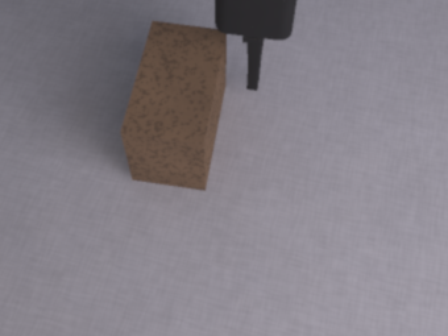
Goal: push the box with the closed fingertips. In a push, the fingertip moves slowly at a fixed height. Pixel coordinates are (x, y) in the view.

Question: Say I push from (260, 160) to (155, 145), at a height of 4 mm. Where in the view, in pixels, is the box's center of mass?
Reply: (178, 106)

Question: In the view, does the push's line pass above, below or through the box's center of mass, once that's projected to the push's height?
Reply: Below it

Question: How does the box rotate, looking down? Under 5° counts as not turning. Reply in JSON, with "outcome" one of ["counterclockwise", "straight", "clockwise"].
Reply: {"outcome": "clockwise"}
